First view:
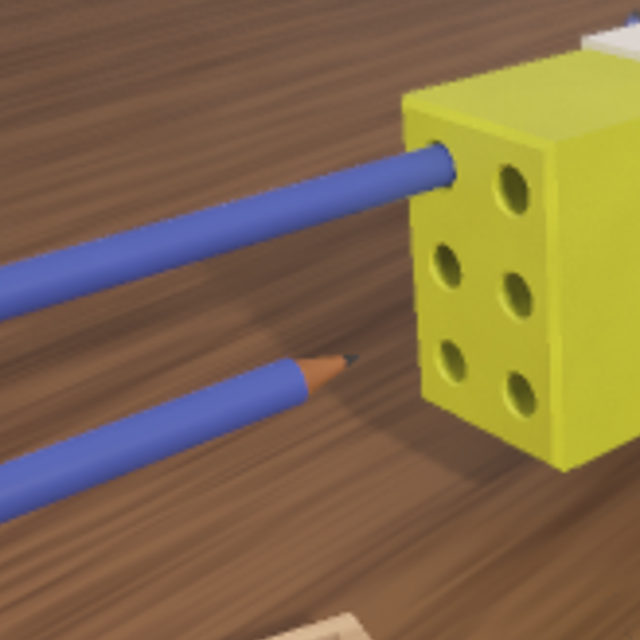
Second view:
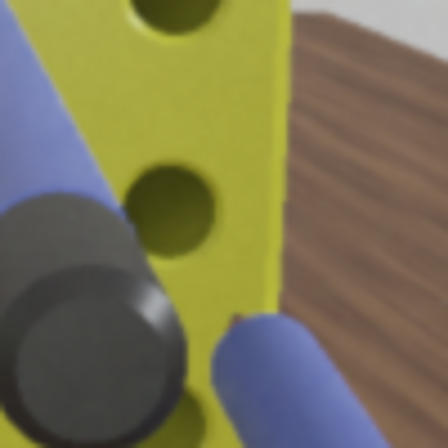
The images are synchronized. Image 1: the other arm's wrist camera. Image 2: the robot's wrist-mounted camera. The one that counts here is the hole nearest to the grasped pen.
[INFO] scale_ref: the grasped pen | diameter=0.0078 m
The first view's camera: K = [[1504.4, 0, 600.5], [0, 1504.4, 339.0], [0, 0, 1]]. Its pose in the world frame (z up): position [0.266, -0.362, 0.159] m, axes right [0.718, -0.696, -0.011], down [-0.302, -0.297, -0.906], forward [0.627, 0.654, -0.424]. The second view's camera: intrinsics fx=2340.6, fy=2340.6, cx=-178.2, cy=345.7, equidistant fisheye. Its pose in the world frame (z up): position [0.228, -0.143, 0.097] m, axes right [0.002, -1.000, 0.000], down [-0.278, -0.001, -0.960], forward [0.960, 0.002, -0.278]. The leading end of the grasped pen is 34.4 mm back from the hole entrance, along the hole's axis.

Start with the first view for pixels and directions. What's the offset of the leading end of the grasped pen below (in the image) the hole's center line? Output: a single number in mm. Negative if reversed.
0.0
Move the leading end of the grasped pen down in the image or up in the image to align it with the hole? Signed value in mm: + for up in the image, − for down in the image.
0.0
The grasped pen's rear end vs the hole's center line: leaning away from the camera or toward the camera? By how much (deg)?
0°
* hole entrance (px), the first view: (514, 297)
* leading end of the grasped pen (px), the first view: (357, 356)
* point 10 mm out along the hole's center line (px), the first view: (471, 313)
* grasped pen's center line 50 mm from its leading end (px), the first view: (72, 466)
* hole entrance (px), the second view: (169, 214)
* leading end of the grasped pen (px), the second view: (235, 318)
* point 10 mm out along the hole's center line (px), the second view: (186, 241)
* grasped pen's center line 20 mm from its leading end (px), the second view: (286, 402)
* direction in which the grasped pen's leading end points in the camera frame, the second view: [0.00, -0.28, 0.96]
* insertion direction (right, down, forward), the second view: [0.00, -0.28, 0.96]
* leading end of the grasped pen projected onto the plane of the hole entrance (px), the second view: (169, 214)
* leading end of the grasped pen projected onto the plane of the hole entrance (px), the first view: (514, 297)
